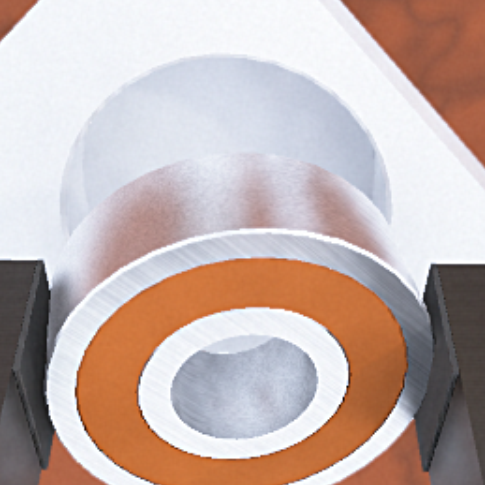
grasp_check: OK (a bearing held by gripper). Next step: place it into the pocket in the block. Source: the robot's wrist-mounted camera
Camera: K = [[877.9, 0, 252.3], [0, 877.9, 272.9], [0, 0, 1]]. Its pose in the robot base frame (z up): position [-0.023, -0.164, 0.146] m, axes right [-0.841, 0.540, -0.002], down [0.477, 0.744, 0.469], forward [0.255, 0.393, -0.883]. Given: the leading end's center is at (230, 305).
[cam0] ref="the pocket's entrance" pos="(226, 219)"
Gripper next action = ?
Tilt the bearing's tail end 8° left and 10° toward the camera, pivoting on its leading end. Shift the bearing 1.2 mm left and 4.3 mm toward the camera. Then guide it straight in.
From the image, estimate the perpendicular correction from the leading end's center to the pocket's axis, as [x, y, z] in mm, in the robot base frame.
[-1.6, -4.2, 0.0]
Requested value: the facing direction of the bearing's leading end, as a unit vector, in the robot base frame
[0.01, -0.23, -0.97]
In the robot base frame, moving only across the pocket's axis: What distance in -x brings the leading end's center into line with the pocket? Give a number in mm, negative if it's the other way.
1.6
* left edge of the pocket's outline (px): (64, 209)
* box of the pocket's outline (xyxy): [64, 59, 387, 353]
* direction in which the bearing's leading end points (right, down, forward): [-0.13, -0.62, 0.77]
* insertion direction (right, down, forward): [0.00, -0.47, 0.88]
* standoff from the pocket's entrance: 16.8 mm
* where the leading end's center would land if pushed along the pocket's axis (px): (232, 246)
